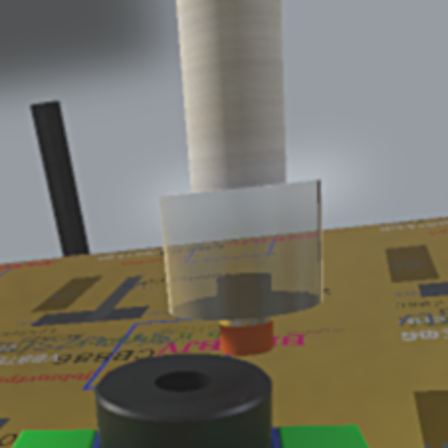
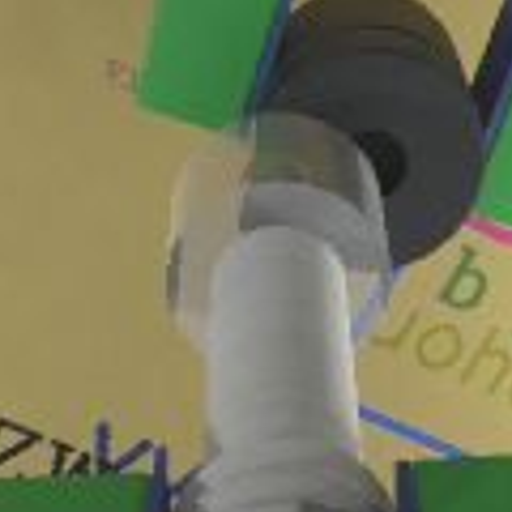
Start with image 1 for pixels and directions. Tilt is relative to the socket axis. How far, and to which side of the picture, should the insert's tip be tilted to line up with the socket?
3° to the left

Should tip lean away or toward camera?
away

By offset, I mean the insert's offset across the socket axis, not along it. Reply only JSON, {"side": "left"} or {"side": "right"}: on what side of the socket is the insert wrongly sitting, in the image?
{"side": "right"}

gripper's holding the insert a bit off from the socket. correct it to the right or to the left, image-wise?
to the left

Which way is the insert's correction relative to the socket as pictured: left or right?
Left

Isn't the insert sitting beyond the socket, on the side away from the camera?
Yes
